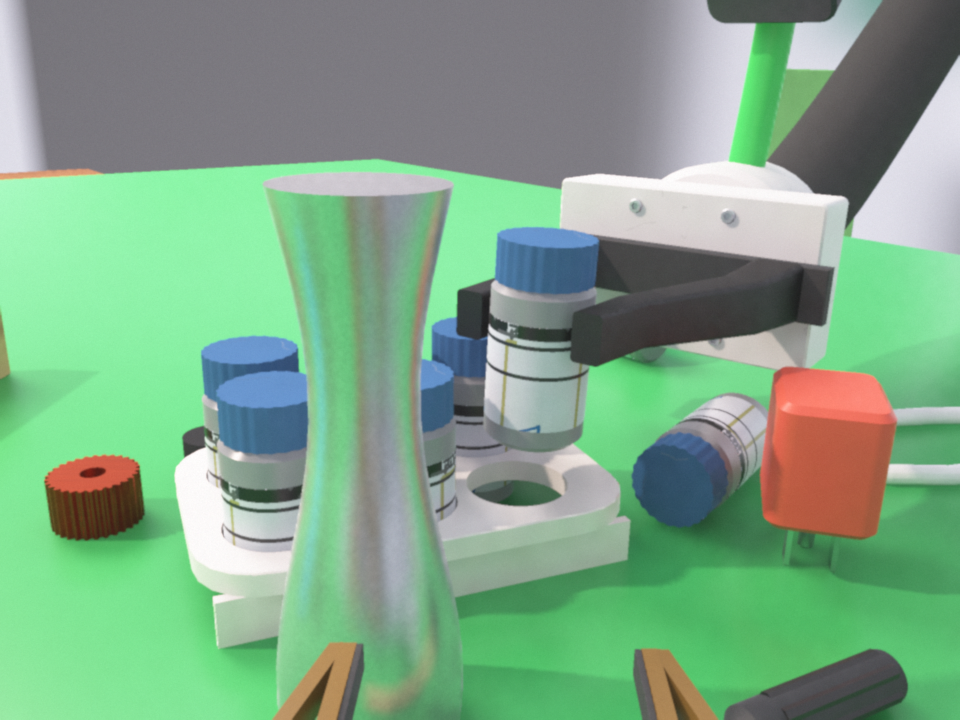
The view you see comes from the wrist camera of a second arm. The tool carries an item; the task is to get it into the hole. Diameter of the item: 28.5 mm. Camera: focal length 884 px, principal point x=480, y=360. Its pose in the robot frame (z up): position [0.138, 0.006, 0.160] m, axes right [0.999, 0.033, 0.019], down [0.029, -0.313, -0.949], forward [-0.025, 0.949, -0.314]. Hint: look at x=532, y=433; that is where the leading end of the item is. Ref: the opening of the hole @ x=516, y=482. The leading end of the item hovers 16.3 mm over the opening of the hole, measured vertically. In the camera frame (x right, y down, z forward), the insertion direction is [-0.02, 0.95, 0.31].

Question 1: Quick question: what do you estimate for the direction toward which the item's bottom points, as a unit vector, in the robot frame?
[-0.03, 0.02, -1.00]
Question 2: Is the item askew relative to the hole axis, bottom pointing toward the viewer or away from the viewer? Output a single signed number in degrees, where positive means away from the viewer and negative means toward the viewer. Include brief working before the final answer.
Bottom at x=532, y=433
50 mm back along its center line: x=545, y=263
If it were straight, that would be at x=539, y=262
The difference has a component of 0.8 px toward the viewer
At about 0.77 px/mm, that's 0.8 / 0.77 = 1.0 mm
Its back end leans asin(1.0 / 50) = 1° that way, so its bottom points away from the viewer
Answer: 1
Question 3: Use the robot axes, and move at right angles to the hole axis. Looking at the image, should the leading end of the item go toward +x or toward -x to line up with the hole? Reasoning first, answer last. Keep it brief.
Move to the right ≈ -4.0 mm, along [1.00, -0.03, 0.00]
Move away from the viewer ≈ 1.5 mm, along [0.03, 1.00, 0.00]
x: -4.0 × 1.0 + 1.5 × 0.03 = -4.0 mm
Answer: -x
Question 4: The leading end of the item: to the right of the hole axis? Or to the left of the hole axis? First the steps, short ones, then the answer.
Bottom at x=532, y=433, hole at x=516, y=482
Gap along the axis ≈ 16.3 mm
Pushed straight in, it lands at x=530, y=485
Its miss has a component of 13.7 px to the right
Scale that way ≈ 3.41 px/mm
Offset = 13.7 / 3.41 = 4.0 mm
Answer: Right
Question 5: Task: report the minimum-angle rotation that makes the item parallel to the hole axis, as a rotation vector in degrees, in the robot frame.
[-1, -2, 0]
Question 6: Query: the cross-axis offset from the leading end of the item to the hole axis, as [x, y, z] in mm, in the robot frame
[-4.0, 1.6, 0.0]
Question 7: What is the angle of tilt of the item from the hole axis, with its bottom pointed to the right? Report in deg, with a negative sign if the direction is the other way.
-2
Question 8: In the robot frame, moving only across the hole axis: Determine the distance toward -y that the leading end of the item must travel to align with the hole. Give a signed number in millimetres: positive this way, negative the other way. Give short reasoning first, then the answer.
Move to the right ≈ -4.0 mm, along [1.00, -0.03, 0.00]
Move away from the viewer ≈ 1.5 mm, along [0.03, 1.00, 0.00]
y: -4.0 × -0.03 + 1.5 × 1.0 = 1.6 mm
Answer: -1.6
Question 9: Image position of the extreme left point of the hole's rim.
x=466, y=480
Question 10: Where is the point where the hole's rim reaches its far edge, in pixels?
x=517, y=461
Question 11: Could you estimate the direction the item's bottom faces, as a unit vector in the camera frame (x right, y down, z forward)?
[-0.05, 0.94, 0.33]
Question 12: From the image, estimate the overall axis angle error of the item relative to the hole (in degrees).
2
